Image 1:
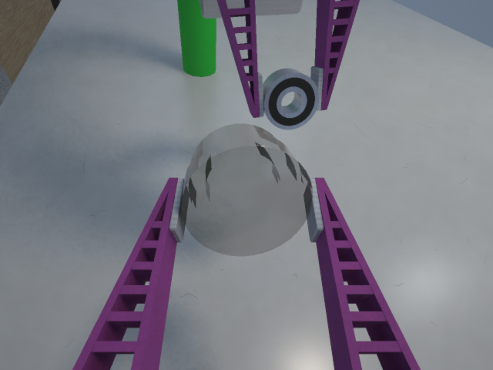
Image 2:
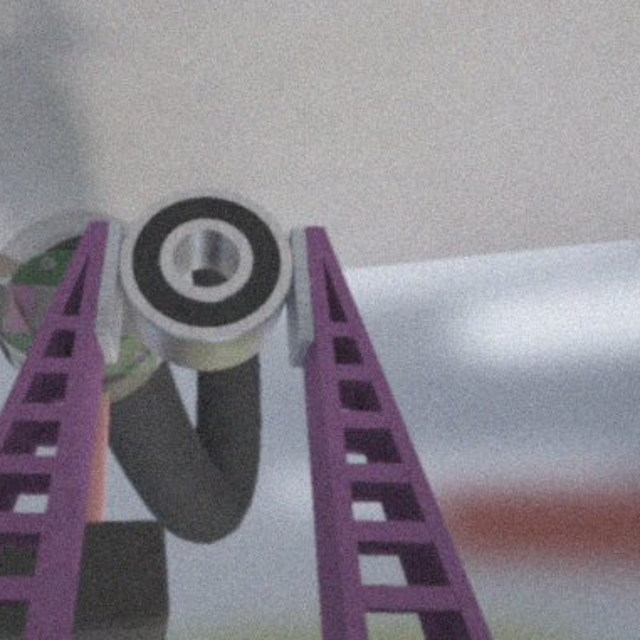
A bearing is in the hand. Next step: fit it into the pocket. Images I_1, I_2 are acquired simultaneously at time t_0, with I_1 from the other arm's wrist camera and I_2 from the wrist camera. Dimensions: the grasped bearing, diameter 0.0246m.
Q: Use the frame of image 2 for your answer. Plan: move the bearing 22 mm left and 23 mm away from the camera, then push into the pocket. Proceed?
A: No. Swing the bearing's rear end 2° away from the camera, pivoting on its leading end. Then make that move, and slide it straight in.
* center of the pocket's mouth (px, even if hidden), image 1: (239, 171)
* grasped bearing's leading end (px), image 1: (291, 102)
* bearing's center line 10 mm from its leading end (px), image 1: (285, 97)
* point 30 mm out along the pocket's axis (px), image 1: (231, 142)
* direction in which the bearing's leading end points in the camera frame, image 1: [0.14, 0.53, -0.84]
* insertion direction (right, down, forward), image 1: [0.14, 0.50, -0.86]
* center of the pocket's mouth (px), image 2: (73, 280)
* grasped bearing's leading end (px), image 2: (204, 294)
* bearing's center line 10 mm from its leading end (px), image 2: (206, 264)
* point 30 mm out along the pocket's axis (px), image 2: (41, 192)
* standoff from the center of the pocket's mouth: 26 mm
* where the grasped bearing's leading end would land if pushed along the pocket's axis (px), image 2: (202, 357)
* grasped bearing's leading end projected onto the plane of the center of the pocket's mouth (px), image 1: (313, 119)
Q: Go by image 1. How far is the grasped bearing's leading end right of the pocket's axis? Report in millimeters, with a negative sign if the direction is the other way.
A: 26
